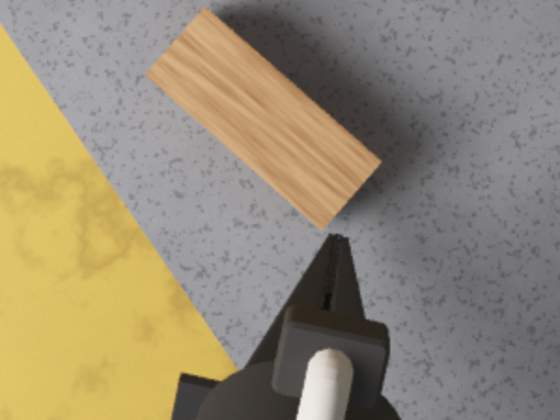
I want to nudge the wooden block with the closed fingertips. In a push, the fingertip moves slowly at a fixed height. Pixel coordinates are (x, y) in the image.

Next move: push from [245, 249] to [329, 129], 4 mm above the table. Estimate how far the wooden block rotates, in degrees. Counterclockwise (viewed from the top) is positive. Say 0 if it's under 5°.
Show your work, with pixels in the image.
In the image, it goes mostly up.
The center of mass is at [264, 117].
The push's line passes right of the center of mass.
Pushing up, right of the center of mass, turns it counterclockwise.
Answer: 35
